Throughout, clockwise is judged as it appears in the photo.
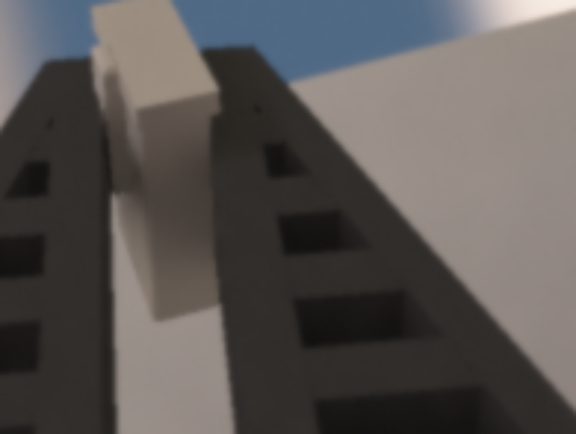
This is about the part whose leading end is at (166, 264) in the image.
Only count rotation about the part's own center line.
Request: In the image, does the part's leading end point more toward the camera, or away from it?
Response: Away

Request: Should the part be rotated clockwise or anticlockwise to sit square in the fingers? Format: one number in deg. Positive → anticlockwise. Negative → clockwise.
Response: -13

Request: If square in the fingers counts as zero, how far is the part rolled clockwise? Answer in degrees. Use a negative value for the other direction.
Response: -13
